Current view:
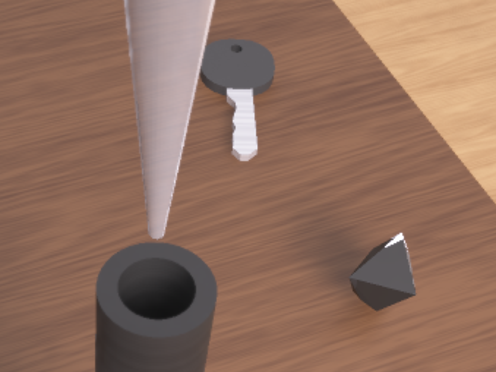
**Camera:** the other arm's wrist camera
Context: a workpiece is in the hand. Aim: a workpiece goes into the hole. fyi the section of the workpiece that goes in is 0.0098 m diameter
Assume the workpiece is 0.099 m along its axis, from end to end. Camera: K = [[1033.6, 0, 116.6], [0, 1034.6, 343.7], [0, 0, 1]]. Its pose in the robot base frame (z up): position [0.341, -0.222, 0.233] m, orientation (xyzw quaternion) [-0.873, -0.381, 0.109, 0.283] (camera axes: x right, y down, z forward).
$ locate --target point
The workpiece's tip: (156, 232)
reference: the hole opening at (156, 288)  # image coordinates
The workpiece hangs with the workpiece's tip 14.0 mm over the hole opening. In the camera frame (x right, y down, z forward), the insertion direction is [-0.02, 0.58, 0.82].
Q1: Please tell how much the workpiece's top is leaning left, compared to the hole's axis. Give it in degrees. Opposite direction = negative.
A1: 1
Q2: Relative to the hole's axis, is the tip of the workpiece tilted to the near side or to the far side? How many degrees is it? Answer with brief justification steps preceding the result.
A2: If it were straight, the workpiece would be seen about 42° from end-on
It's seen about 34° from end-on
Its top leans 42 - 34 = 8° to the near side, so its tip points to the far side
Final answer: Far side, 8°
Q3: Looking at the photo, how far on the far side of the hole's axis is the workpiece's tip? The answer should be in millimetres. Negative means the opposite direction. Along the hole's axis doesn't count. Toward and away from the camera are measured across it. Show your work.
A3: Tip at (156, 232), hole at (156, 288)
Gap along the axis ≈ 14.0 mm
Pushed straight in, it lands at (150, 301)
Its miss has a component of 13.9 px to the near side
Scale that way ≈ 5.83 px/mm
Offset = 13.9 / 5.83 = 2.4 mm
Final answer: -2.4
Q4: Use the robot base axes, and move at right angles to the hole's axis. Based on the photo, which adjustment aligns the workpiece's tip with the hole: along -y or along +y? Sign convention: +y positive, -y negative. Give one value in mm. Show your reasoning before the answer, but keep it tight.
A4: Move right ≈ 0.7 mm, along [0.75, 0.66, 0.00]
Move to the far side ≈ 2.4 mm, along [-0.66, 0.75, 0.00]
y: 0.7 × 0.66 + 2.4 × 0.75 = 2.3 mm
Final answer: 2.3
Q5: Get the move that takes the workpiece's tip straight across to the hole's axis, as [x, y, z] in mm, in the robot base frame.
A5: [-1.1, 2.2, 0.0]
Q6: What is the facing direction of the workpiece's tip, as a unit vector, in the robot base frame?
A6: [-0.08, 0.11, -0.99]
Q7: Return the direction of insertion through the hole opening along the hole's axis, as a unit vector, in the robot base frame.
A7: [0.00, 0.00, -1.00]
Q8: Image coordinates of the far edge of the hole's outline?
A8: (159, 258)
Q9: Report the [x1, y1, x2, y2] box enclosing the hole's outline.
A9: [117, 258, 195, 319]
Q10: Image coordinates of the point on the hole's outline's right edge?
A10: (195, 291)
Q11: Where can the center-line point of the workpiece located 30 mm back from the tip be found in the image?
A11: (165, 61)
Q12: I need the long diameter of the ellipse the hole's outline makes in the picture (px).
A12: 78 px
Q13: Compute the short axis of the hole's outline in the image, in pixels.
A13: 61 px
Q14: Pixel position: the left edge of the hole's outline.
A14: (117, 284)
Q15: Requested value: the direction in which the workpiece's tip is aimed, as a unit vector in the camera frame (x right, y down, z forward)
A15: [0.00, 0.46, 0.89]
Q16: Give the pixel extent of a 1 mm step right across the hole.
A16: 7.4
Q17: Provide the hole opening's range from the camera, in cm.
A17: 14.1 cm
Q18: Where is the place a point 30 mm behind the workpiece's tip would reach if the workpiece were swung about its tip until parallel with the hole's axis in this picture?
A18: (173, 31)
